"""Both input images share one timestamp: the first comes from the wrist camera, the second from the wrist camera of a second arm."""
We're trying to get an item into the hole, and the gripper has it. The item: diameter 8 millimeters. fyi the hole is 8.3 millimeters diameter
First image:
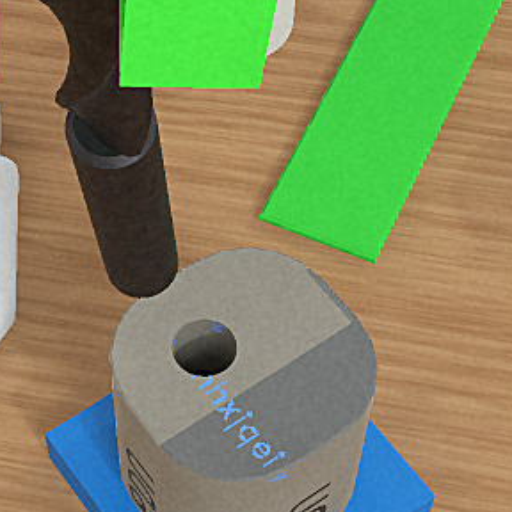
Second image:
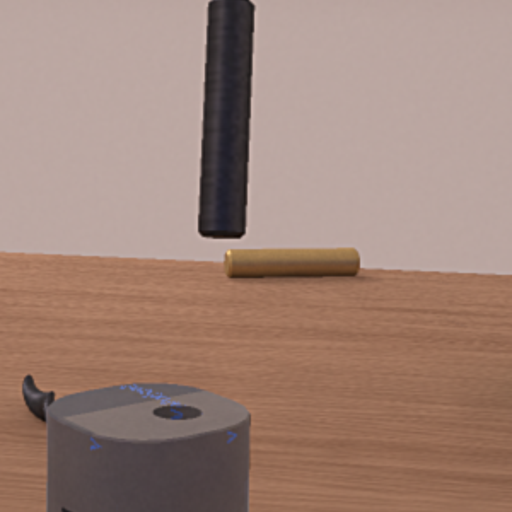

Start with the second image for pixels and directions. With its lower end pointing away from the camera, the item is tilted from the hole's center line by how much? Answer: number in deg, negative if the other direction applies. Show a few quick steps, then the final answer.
If it were straight, the item would be seen about 81° from end-on
It's seen about 95° from end-on
Its rear end leans 95 - 81 = 14° away from the camera, so its lower end points towards the camera
So: -14
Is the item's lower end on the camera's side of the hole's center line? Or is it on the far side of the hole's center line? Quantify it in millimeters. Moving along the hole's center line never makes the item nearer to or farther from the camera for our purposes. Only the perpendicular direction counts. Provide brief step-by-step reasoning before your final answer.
The second image: lower end at [221, 237], hole at [177, 412]
The first image: lower end at [142, 265], hole at [204, 347]
Let g be the gap along the axis, d the offset away from the second image's camera, and s the offset to the right in the second image
s ≈ 6.8 mm
In the second image it looks 28.6 mm out along the axis: 0.96 g + 0.28 d = 28.6
In the first image it looks 9.0 mm out along the axis: 0.48 g - 0.88 d + 0.03 s = 9.0
Solving: g = 28.2 mm, d = 5.4 mm
So: far side, 5.4 mm
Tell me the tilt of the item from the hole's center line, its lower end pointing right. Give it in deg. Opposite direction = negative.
-2
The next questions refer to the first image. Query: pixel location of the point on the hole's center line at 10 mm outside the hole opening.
[205, 308]
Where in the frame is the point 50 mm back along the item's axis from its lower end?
[99, 77]
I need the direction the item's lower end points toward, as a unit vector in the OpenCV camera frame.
[0.12, 0.28, 0.95]
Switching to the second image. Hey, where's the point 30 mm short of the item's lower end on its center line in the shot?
[228, 61]
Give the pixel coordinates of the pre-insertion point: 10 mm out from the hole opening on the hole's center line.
[178, 352]
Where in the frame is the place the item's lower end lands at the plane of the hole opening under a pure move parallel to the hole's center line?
[218, 404]
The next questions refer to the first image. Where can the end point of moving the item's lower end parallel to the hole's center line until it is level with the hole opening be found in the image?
[148, 382]
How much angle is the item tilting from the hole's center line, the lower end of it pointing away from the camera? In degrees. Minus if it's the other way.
14
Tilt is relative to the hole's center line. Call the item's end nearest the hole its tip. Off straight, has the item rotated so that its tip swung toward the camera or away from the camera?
Away from the camera
